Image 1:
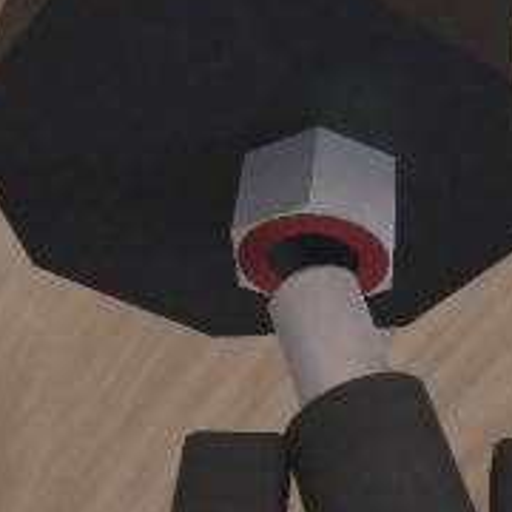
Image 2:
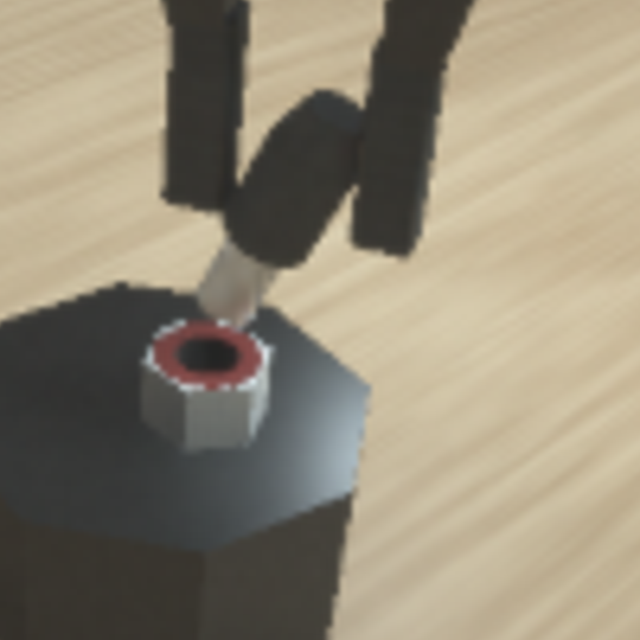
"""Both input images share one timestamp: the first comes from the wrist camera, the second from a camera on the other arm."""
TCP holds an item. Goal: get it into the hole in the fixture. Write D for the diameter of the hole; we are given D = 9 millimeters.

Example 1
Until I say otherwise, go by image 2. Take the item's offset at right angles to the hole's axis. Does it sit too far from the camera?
Yes.
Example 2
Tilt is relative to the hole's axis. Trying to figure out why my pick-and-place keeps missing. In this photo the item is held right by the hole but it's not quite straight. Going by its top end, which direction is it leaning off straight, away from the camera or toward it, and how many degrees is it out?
Toward the camera, 6°
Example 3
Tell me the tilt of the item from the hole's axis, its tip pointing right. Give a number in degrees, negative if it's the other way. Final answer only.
-21
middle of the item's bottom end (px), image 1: (309, 285)
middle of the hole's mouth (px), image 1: (313, 260)
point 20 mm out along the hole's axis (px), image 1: (292, 454)
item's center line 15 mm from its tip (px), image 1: (359, 427)
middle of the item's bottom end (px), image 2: (220, 308)
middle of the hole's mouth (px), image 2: (208, 355)
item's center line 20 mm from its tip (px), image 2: (285, 200)
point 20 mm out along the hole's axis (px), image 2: (217, 228)
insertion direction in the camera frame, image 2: [-0.04, 0.75, 0.66]
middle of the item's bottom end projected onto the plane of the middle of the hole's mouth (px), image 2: (218, 341)
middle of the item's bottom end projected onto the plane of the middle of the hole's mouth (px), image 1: (314, 238)
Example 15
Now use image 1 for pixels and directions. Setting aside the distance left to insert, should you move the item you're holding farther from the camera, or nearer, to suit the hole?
Farther
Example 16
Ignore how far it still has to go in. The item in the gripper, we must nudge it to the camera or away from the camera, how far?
Away from the camera, 4 mm.
